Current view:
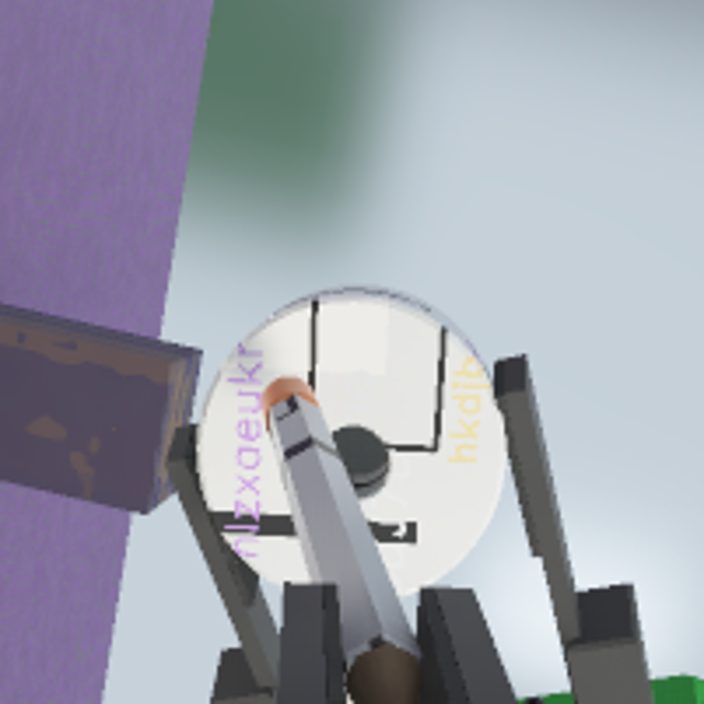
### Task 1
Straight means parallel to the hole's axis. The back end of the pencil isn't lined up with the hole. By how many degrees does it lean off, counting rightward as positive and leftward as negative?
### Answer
+11°
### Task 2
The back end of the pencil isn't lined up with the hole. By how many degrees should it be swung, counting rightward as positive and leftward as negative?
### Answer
-11°
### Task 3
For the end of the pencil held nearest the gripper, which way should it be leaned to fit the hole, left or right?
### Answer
left
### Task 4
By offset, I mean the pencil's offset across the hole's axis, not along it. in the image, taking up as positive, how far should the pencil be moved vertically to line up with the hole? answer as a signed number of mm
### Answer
-12.1 mm
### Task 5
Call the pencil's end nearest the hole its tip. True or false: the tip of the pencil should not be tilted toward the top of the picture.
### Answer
True
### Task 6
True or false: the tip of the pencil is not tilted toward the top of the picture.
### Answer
False
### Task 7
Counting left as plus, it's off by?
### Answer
10.1 mm
